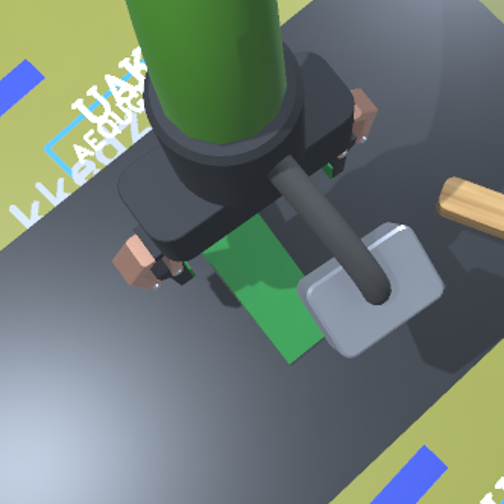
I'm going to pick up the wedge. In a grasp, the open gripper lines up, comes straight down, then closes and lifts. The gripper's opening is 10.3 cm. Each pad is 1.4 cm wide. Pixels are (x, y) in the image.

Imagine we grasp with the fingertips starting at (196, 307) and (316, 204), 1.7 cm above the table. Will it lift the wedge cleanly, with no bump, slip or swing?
Yes.
